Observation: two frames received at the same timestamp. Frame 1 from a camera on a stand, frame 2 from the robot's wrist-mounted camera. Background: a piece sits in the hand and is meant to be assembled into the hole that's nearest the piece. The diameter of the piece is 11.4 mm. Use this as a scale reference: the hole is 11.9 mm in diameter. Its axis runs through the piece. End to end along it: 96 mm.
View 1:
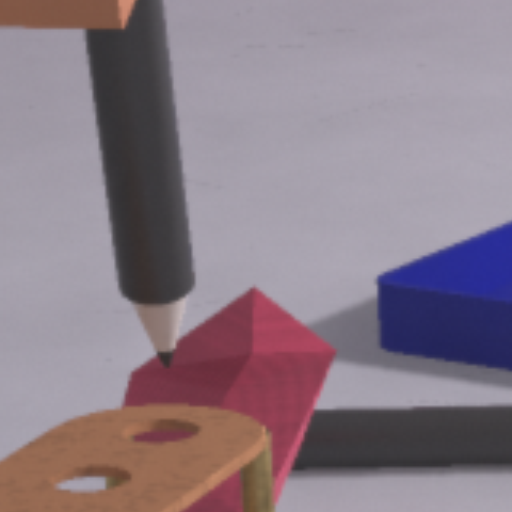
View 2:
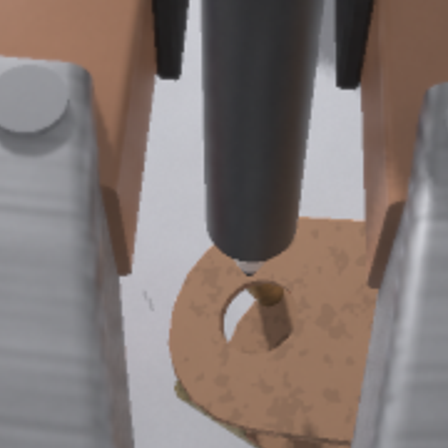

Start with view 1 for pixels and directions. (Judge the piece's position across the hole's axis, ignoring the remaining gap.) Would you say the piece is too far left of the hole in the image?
No

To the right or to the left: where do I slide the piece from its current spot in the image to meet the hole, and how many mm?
To the left, 2 mm

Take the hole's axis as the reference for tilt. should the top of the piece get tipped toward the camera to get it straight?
no

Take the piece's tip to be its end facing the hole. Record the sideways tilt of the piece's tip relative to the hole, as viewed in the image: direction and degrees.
Right, 2°

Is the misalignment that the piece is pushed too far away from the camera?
No
